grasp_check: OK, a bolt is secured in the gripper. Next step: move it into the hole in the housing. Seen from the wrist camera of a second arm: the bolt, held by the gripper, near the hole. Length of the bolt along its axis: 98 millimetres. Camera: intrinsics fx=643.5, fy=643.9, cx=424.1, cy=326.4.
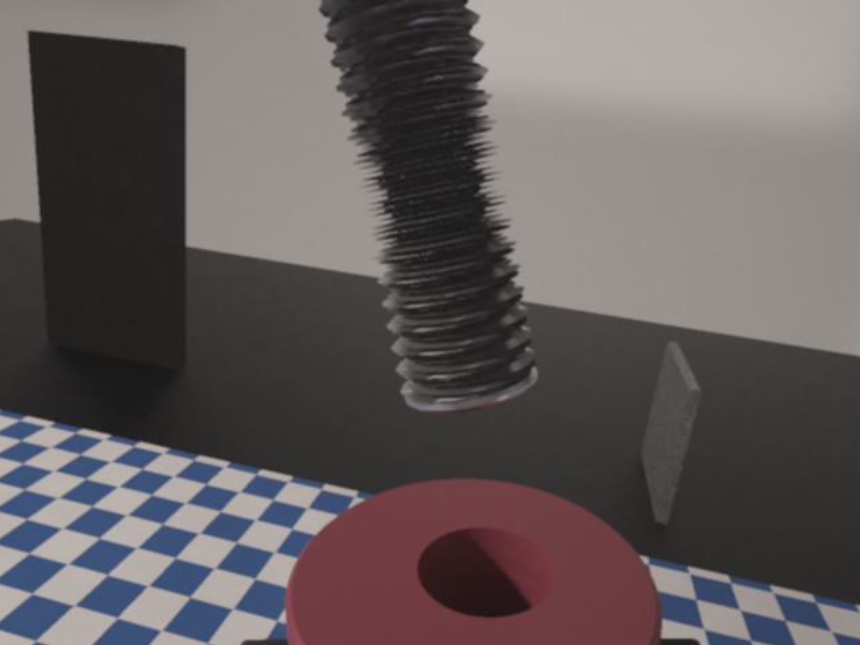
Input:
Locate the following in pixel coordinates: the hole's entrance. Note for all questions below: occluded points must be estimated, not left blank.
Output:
(484, 568)
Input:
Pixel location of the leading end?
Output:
(470, 388)
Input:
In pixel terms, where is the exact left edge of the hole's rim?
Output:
(417, 564)
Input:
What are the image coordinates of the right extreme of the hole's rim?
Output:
(553, 571)
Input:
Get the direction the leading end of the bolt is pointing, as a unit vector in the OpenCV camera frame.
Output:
[0.19, 0.96, 0.20]
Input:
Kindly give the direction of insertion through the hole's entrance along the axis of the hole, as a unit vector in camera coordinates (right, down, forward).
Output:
[0.01, 0.95, 0.30]
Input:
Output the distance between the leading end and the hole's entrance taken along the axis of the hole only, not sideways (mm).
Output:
29.3 mm
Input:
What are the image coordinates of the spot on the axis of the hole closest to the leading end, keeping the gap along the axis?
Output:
(488, 392)
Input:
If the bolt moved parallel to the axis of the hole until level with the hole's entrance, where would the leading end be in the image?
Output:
(469, 561)
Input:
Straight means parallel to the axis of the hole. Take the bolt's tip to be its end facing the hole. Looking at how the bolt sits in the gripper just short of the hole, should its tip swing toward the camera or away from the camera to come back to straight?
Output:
Its tip should swing 4.7° away from the camera.
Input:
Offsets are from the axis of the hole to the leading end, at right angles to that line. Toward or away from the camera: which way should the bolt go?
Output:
Toward the camera
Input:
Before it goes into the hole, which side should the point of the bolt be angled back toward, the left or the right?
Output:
It should be angled back toward the left.
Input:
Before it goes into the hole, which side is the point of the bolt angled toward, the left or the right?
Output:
It's angled toward the right.
